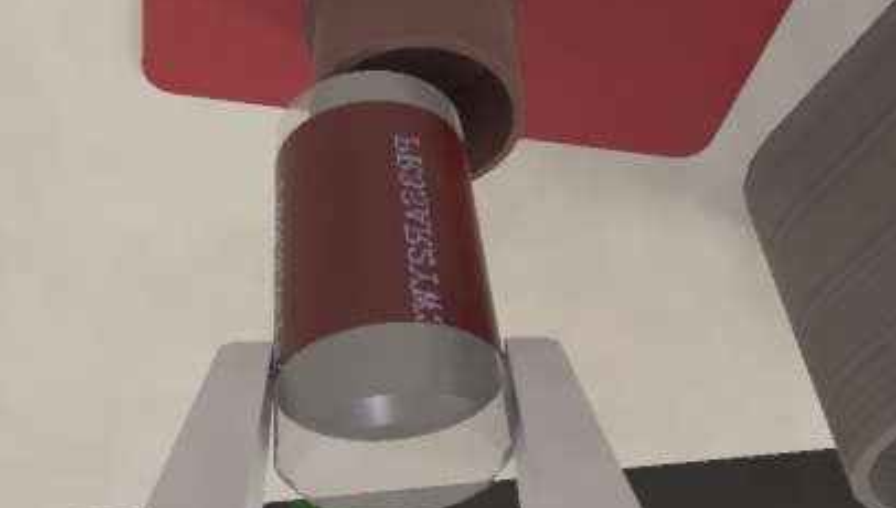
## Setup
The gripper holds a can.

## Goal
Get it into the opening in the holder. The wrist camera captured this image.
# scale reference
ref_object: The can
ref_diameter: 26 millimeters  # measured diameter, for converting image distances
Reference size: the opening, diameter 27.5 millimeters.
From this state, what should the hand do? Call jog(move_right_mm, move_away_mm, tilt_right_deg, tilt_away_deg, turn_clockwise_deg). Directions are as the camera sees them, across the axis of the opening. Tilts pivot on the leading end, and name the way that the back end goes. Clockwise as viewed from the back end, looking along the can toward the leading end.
jog(7.1, 0.0, -4, -2, 0)
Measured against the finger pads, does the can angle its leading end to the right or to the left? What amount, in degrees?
left, 4 degrees
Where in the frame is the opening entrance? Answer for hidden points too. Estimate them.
[417, 122]
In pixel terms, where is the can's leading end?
[367, 129]
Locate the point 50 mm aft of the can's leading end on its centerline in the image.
[397, 470]
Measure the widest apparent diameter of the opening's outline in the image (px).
192 px
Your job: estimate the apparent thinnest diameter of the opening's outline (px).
140 px
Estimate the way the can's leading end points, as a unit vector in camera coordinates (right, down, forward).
[-0.09, -0.71, 0.70]
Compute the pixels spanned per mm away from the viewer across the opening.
5.1
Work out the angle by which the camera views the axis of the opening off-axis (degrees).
43 degrees
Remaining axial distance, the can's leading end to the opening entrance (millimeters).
1.3 mm
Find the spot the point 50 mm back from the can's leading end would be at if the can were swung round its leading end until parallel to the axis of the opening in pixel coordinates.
[364, 462]
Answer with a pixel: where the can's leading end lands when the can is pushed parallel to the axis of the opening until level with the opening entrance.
[367, 123]
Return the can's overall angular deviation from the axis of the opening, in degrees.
5 degrees
